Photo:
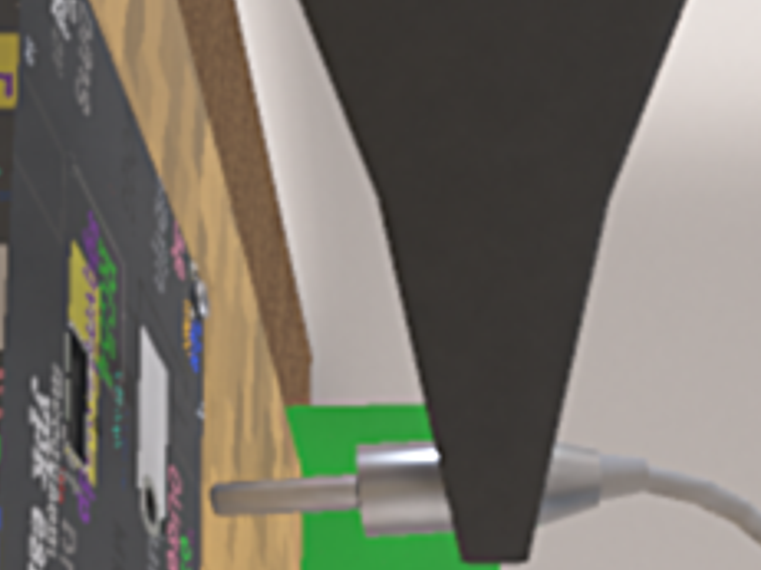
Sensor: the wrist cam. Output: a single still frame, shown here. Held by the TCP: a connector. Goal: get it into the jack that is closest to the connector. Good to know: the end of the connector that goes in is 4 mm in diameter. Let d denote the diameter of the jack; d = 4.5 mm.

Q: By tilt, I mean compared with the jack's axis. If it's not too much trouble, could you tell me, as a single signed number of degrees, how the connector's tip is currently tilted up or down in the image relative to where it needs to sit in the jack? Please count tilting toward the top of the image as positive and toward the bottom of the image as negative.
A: -1.9°
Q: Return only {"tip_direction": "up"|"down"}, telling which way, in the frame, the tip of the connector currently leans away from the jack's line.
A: {"tip_direction": "down"}
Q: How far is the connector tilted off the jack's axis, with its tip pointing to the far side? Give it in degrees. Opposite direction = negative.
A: -1.4
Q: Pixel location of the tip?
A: (212, 500)
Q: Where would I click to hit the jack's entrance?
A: (150, 506)
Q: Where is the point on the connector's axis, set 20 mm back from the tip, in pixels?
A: (379, 490)
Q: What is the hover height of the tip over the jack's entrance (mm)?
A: 7
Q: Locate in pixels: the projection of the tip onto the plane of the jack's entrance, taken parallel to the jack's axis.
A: (150, 501)
